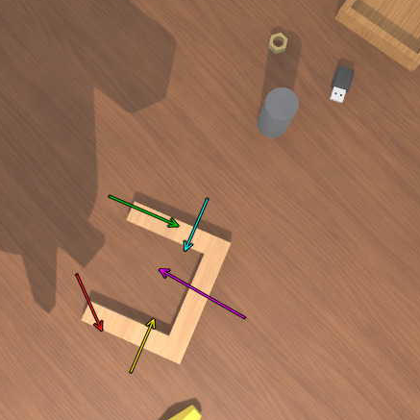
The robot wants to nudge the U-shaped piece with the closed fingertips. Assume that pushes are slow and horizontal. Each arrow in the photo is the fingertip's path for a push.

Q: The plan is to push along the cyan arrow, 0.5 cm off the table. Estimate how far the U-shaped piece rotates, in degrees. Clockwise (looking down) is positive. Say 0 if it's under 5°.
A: 0
